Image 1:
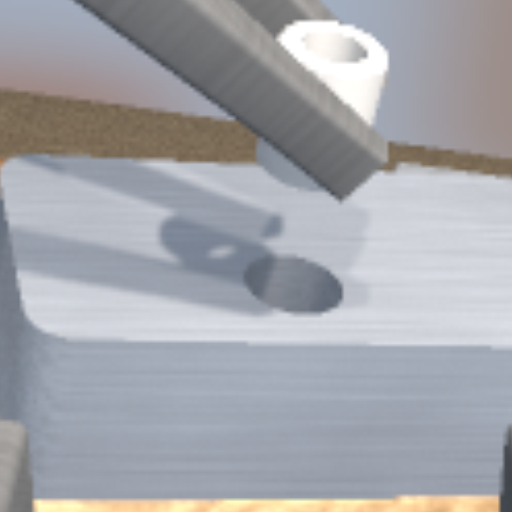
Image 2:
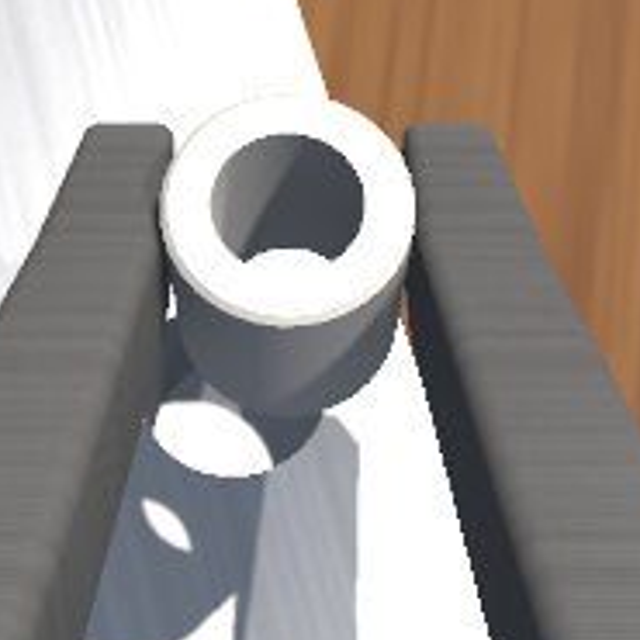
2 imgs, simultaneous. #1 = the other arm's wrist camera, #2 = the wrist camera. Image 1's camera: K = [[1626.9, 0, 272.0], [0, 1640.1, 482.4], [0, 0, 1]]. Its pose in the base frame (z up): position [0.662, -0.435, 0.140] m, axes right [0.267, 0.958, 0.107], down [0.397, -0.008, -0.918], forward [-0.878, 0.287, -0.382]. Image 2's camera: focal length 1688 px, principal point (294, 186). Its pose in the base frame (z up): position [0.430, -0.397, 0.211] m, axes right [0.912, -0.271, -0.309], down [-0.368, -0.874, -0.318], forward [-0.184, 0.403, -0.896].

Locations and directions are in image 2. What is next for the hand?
Move the held workpiece 5.3 mm left and 3.2 mm away from the camera. Then guide it straight in.
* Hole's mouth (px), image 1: (293, 284)
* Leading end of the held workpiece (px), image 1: (308, 162)
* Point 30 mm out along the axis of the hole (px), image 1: (328, 139)
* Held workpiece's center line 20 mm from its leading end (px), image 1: (332, 54)
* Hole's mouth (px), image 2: (233, 383)
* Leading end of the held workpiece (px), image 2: (288, 310)
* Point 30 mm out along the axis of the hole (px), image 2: (221, 267)
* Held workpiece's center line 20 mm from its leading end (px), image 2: (287, 210)
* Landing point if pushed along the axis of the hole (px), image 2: (289, 411)
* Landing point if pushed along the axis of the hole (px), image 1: (277, 298)
